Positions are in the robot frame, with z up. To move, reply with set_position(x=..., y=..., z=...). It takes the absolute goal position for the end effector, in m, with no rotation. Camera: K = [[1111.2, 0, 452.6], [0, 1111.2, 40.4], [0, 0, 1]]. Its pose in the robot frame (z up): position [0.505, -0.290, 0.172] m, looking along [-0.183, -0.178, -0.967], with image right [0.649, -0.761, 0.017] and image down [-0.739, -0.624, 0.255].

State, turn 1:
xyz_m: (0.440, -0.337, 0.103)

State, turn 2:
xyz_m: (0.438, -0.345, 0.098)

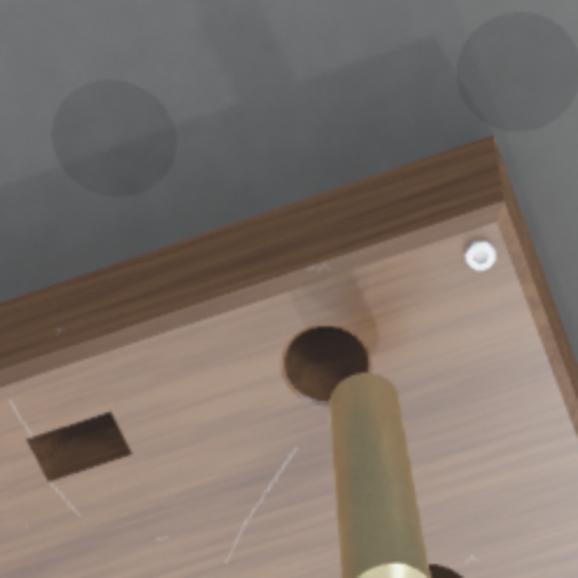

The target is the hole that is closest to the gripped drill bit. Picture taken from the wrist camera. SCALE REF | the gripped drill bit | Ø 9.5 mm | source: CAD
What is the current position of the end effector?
(0.438, -0.345, 0.098)
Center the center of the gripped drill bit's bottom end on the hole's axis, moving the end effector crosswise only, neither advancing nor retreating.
set_position(x=0.434, y=-0.340, z=0.098)
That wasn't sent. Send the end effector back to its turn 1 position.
set_position(x=0.440, y=-0.337, z=0.103)
